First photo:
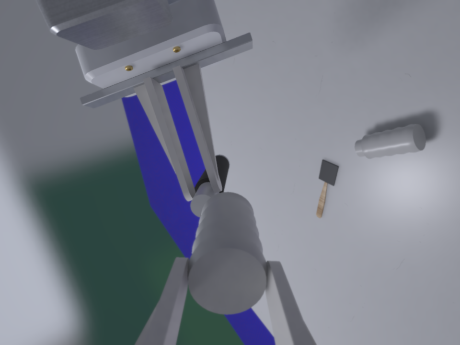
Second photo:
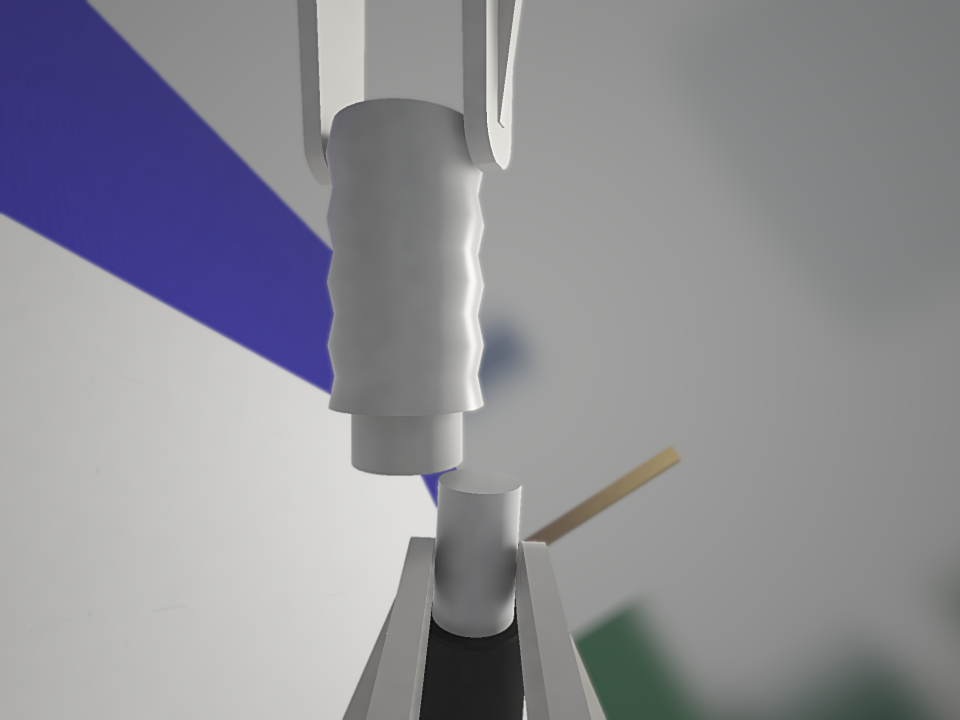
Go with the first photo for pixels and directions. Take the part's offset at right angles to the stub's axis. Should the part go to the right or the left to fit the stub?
It should go to the left.
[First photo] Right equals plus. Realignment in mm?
-17 mm
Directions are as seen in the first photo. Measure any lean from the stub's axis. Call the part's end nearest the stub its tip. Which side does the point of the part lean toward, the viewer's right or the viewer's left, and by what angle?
The viewer's left, 3.1°
